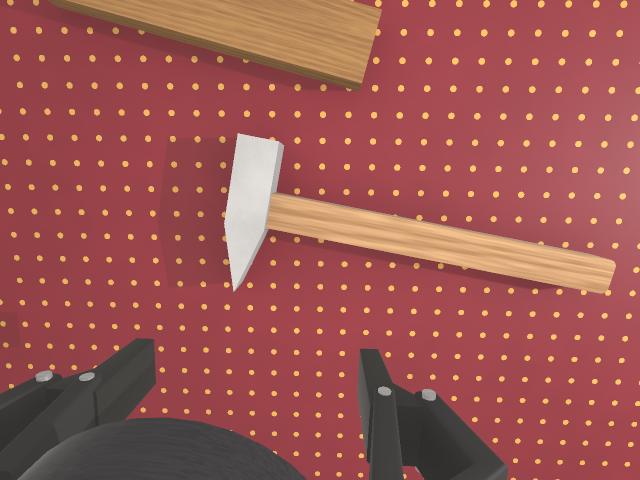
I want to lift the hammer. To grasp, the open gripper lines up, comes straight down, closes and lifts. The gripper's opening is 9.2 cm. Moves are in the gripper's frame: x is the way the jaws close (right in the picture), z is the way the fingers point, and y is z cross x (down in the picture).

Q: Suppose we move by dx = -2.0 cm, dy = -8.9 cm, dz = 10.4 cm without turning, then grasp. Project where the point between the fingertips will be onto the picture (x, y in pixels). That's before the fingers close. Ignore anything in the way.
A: [258, 170]

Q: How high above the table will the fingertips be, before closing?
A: 0.7 cm

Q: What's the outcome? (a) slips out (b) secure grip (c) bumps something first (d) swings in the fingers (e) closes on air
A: b
